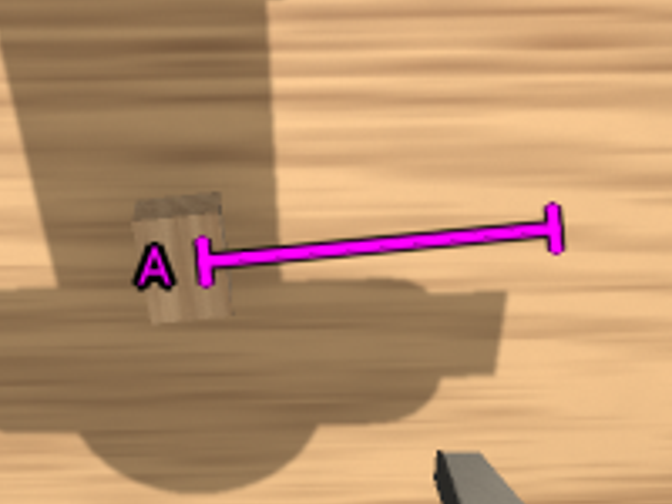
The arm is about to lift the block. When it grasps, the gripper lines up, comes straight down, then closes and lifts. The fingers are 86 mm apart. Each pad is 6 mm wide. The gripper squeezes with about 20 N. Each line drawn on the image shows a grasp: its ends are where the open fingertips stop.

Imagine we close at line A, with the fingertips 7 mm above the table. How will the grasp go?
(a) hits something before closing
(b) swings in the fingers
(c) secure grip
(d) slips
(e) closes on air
a
